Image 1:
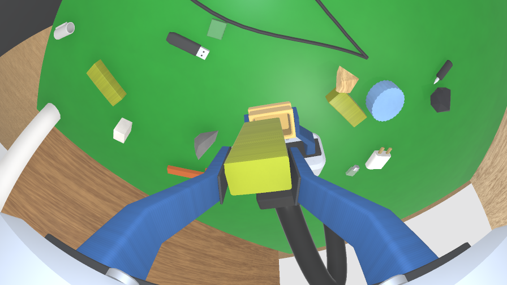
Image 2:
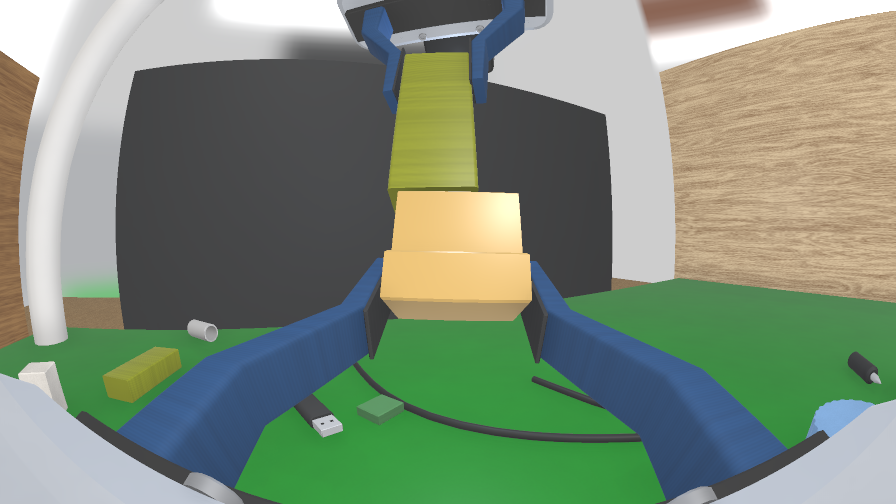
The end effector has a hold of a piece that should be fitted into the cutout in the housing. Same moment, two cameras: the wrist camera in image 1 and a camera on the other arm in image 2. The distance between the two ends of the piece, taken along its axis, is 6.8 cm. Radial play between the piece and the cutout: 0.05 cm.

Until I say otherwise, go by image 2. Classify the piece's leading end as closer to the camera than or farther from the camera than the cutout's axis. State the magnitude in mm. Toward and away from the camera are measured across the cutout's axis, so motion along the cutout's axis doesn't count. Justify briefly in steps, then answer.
Image 2: tip at (433, 201), cutout at (457, 210)
Image 1: tip at (263, 130), cutout at (272, 127)
Let g be the gap along the axis, d the offset away from image 2's camera, and s the offset to the right in image 2
s ≈ -7.5 mm
In image 2 it looks 2.8 mm out along the axis: 0.88 g - 0.48 d - 0.02 s = 2.8
In image 1 it looks 1.0 mm out along the axis: 0.27 g - 0.96 d - 0.01 s = 1.0
Solving: g = 2.9 mm, d = -0.1 mm
=> Closer, 0.1 mm

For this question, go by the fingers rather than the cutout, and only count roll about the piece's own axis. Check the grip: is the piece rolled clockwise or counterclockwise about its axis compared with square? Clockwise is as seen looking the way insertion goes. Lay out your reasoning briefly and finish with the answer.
Across its tip, its midline runs from (391, 202) to (477, 200)
Square in the fingers, that would run from (393, 205) to (476, 196)
So it's rolled about 10° counterclockwise
=> Counterclockwise

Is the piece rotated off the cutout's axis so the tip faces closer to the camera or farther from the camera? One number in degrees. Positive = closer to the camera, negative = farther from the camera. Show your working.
Tip at (433, 201)
50 mm back along its center line: (436, 94)
If it were straight, that would be at (440, 93)
The difference has a component of 0.9 px farther from the camera
At about 1.85 px/mm, that's 0.9 / 1.85 = 0.5 mm
Its tail end leans asin(0.5 / 50) = 1° that way, so its tip points closer to the camera
=> 1

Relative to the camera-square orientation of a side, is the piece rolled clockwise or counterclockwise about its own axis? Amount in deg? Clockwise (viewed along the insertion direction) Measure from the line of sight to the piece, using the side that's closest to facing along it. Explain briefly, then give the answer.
Across its tip, its midline runs from (391, 202) to (477, 200)
Square to the camera, that would run from (390, 200) to (476, 202)
So it's rolled about 4° clockwise
=> Clockwise, 4 deg

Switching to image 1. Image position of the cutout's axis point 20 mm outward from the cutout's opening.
(274, 135)

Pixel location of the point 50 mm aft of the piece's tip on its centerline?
(260, 158)

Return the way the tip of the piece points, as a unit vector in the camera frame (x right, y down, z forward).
[0.08, -0.34, 0.94]

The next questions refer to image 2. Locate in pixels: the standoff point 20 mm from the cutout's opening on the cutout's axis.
(458, 158)

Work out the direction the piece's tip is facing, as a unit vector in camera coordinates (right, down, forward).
[0.00, 0.92, -0.38]

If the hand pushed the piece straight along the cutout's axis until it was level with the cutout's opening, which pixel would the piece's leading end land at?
(433, 209)

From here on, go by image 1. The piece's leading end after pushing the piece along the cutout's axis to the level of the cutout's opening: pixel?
(263, 129)
